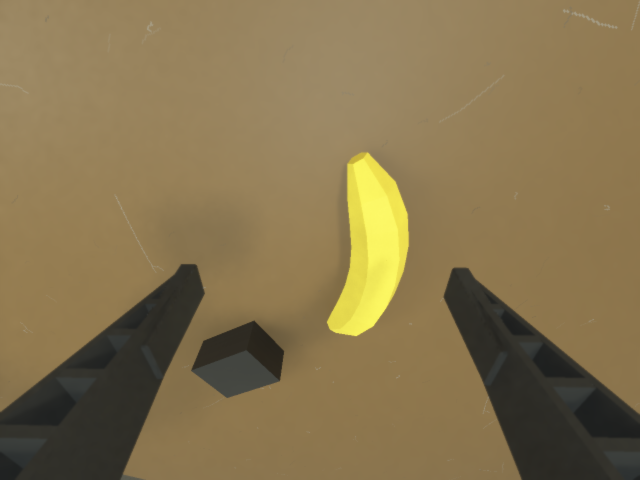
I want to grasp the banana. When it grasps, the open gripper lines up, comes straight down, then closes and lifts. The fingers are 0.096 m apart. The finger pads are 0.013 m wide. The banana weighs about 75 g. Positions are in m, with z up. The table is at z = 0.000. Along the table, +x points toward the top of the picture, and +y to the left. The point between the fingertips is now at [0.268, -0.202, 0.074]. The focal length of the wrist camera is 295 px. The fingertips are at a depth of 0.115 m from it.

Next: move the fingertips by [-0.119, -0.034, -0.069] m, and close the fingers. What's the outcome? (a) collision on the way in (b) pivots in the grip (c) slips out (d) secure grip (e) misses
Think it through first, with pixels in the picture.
Open fingertips: [306, 335] and [425, 337]
Their height above the table: 0.005 m
Way in: clear.
Between the pads: nothing. They close 0.003 m to the side of it.
Answer: e
